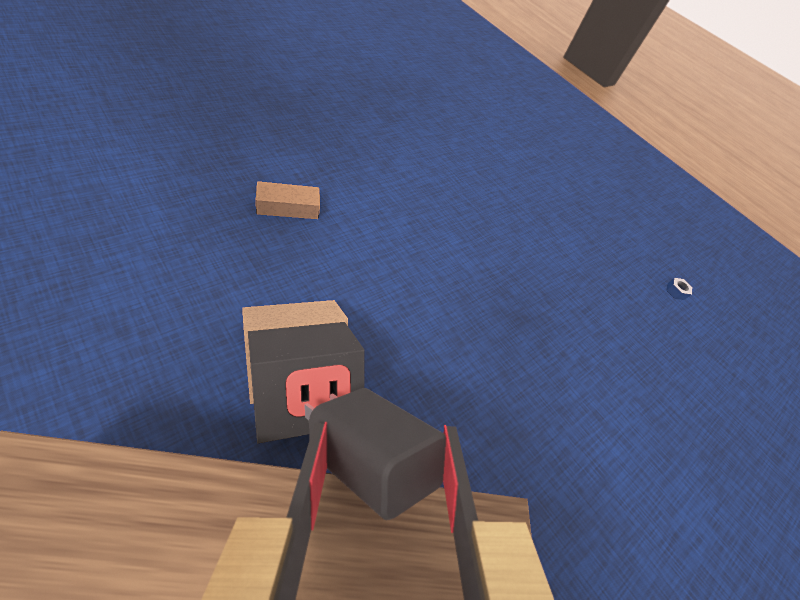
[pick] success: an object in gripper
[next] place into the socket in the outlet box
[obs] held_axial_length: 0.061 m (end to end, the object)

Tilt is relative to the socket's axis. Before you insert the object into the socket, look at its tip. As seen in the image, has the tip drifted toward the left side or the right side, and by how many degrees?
The left side, 21 degrees
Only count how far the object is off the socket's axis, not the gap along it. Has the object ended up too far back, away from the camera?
Yes
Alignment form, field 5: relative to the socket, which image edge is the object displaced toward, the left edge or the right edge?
Left edge
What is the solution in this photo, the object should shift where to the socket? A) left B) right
B
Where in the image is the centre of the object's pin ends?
[318, 404]
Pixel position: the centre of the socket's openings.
[319, 391]
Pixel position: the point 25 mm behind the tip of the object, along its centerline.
[353, 429]
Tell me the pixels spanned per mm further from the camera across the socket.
1.9
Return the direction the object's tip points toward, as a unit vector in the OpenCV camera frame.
[-0.68, -0.22, 0.70]
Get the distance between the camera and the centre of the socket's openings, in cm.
20.0 cm
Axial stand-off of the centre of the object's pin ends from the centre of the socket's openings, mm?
7.4 mm
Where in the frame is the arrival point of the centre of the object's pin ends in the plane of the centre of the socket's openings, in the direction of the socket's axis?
[315, 396]
